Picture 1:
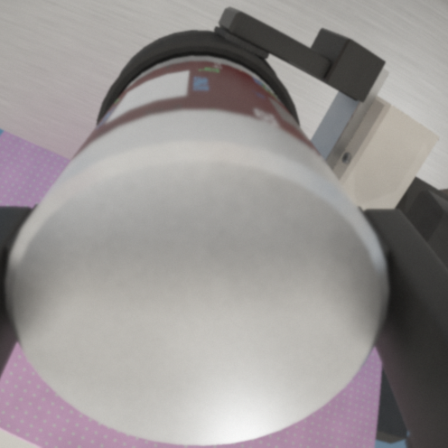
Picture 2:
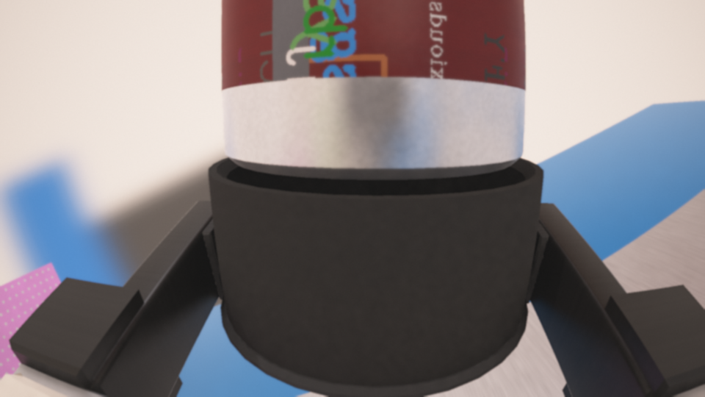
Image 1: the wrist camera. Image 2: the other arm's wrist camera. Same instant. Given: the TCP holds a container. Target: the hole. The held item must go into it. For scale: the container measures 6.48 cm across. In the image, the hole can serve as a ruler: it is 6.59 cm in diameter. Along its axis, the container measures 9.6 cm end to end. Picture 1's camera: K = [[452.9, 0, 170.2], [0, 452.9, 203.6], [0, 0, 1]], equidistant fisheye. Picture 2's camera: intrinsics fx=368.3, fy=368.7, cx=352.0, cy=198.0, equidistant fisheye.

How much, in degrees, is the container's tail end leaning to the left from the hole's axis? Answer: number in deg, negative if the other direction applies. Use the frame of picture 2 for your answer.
0
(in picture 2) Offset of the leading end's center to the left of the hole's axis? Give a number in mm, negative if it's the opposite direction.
0.5
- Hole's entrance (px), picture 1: [198, 145]
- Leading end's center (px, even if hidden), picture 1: [198, 148]
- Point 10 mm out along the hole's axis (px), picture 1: [198, 155]
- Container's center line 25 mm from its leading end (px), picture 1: [198, 175]
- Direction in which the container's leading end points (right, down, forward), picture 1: [0.06, -0.43, 0.90]
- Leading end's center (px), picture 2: [373, 152]
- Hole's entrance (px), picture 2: [376, 157]
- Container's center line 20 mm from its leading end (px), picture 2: [373, 62]
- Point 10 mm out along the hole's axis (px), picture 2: [376, 112]
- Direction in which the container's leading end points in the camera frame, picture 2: [0.01, 0.97, 0.25]
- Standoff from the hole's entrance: 1.2 mm
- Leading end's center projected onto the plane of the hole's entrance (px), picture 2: [373, 157]
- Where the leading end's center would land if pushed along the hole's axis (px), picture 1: [198, 147]
